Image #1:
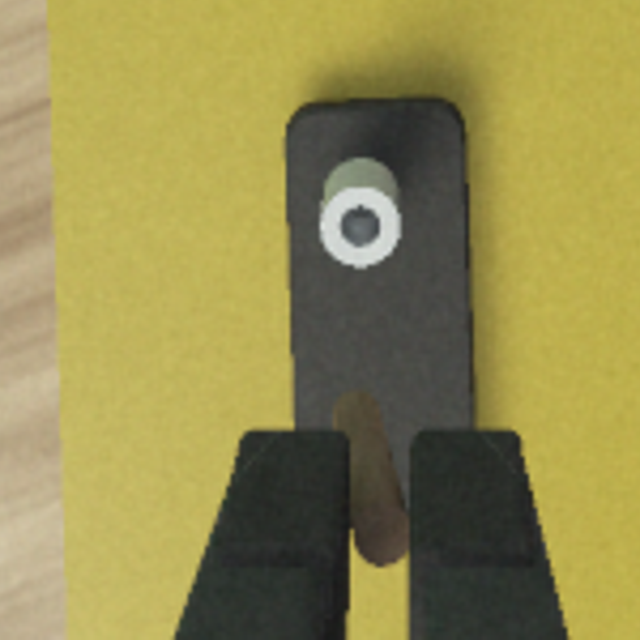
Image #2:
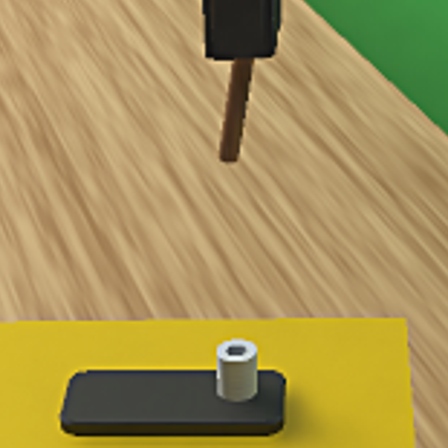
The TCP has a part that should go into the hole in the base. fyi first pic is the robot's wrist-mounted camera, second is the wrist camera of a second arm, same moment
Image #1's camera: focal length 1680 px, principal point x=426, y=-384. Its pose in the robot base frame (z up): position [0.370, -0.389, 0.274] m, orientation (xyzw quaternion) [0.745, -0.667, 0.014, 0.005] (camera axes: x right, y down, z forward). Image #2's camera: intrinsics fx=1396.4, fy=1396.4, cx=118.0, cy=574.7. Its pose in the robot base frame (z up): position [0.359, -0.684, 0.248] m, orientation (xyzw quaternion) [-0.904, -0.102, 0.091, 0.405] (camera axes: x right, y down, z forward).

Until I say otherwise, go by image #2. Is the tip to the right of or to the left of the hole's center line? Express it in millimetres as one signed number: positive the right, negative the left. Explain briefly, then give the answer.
Tip at x=228, y=158, hole at x=236, y=350
Gap along the axis ≈ 50.2 mm
Pushed straight in, it lands at x=234, y=350
Its miss has a component of 2.1 px to the left
Scale that way ≈ 4.07 px/mm
Offset = 2.1 / 4.07 = 0.5 mm
Final answer: -0.5

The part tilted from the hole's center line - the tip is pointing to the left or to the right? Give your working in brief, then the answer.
Tip at x=228, y=158
20 mm back along its center line: x=241, y=73
If it were straight, that would be at x=225, y=69
The difference has a component of 15.8 px to the right
At about 4.72 px/mm, that's 15.8 / 4.72 = 3.3 mm
Its rear end leans asin(3.3 / 20) = 9° that way, so its tip points to the left
Final answer: left

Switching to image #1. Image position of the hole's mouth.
x=360, y=226

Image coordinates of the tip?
x=355, y=415

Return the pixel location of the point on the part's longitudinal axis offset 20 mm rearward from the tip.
x=370, y=480

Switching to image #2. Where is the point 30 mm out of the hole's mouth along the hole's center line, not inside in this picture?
x=233, y=239

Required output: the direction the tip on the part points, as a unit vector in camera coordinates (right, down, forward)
[-0.08, 0.68, 0.73]

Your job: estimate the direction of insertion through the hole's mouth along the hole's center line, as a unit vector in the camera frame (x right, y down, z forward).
[0.08, 0.75, 0.66]

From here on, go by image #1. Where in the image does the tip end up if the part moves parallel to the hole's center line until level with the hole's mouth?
x=361, y=230

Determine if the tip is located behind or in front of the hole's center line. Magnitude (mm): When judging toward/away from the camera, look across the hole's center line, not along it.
behind, 0.5 mm
